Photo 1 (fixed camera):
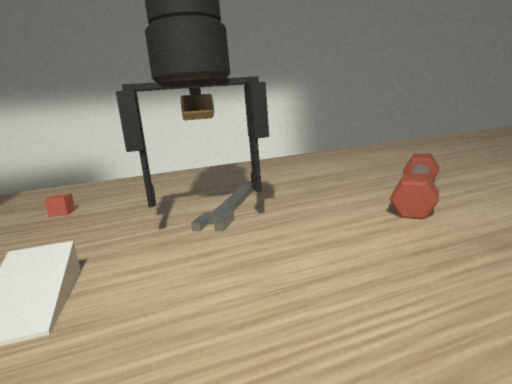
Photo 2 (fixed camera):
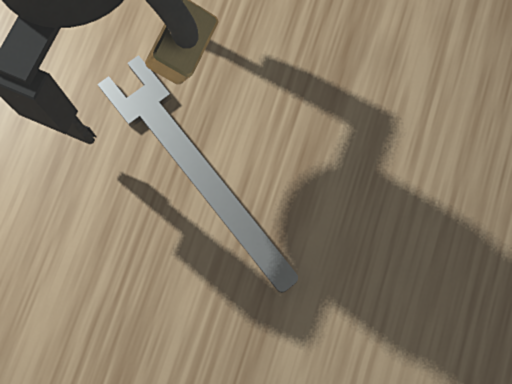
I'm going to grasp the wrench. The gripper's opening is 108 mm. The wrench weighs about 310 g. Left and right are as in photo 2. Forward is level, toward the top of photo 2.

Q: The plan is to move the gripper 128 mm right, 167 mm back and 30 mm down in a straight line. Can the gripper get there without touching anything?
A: Yes
